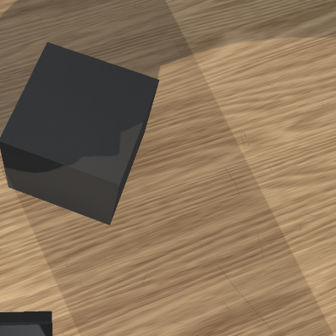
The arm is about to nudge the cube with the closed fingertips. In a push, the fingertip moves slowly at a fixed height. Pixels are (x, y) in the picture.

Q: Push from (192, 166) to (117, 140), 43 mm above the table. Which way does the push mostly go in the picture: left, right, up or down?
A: left

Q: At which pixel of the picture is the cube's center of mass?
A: (79, 136)

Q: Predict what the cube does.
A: It slides along with almost no turn.
